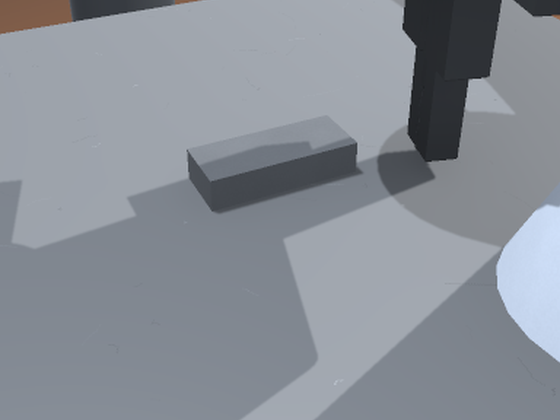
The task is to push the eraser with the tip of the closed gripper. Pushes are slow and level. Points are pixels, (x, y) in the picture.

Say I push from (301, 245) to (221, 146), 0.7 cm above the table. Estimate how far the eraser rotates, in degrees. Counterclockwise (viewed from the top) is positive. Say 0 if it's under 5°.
-59

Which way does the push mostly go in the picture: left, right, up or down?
up
